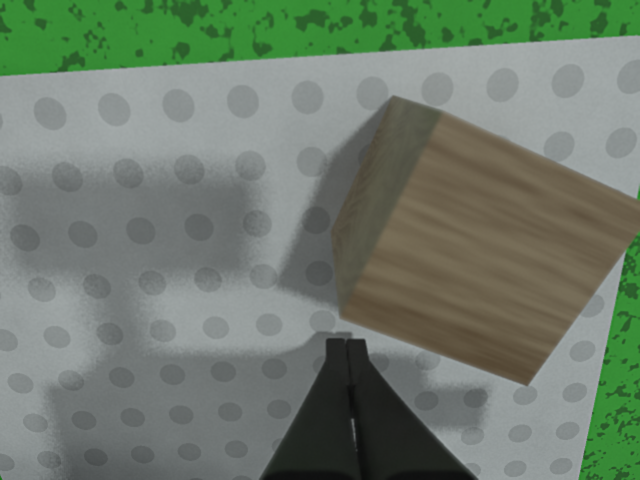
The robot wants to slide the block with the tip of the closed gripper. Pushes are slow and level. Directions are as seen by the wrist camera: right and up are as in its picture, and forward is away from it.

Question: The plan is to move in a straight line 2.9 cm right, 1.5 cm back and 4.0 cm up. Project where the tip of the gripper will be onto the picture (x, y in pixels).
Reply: [463, 214]

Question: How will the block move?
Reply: It slides, and turns counterclockwise by about 20° (seen from above).

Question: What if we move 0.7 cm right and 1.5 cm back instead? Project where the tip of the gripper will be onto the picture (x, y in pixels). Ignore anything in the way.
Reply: [374, 369]
